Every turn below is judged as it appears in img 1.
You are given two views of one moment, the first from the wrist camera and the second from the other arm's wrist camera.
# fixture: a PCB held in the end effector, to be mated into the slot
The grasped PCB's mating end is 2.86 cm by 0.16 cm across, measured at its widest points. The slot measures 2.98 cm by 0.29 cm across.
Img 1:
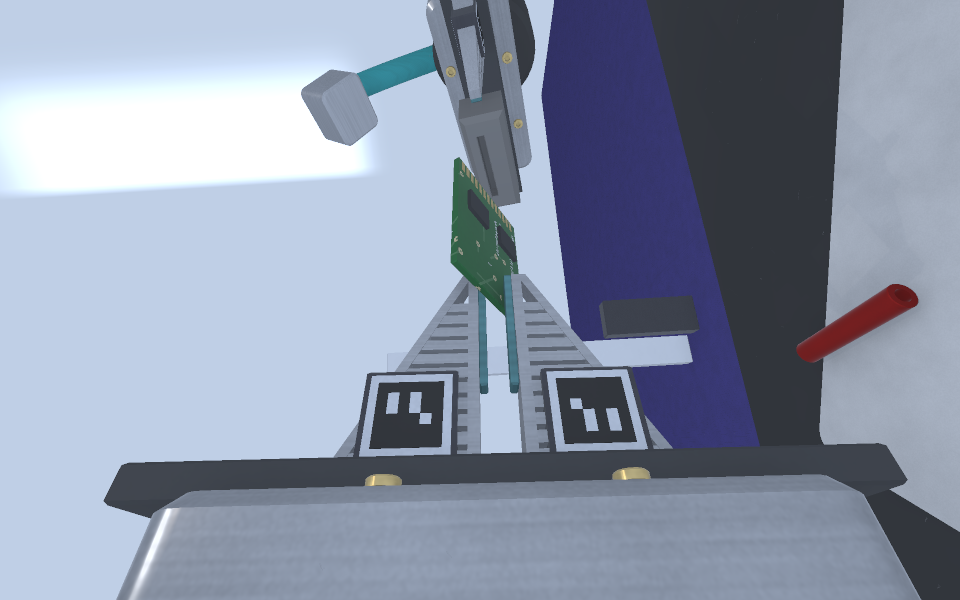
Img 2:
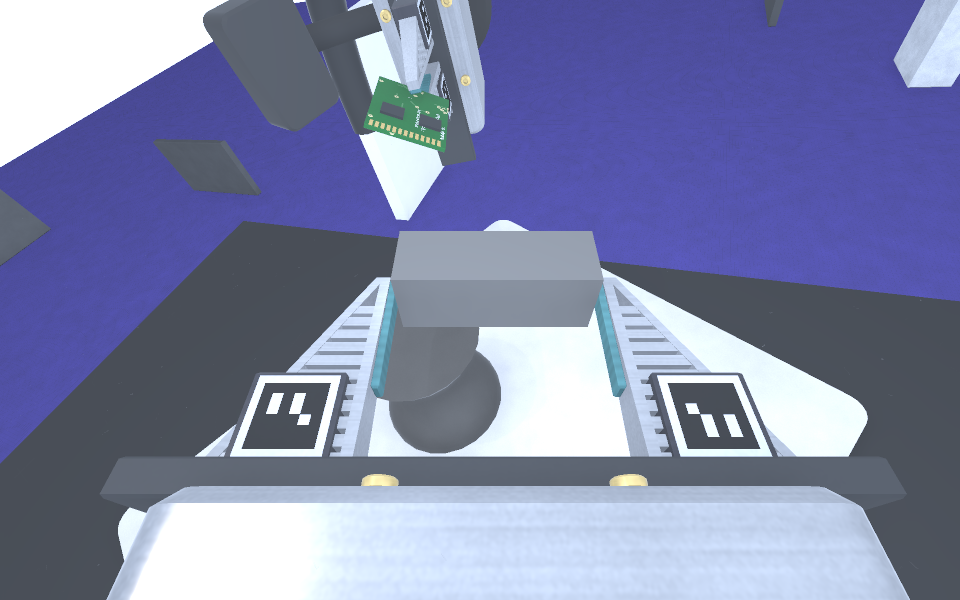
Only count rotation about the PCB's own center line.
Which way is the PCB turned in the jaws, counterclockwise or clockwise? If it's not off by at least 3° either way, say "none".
Counterclockwise

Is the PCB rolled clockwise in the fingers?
No
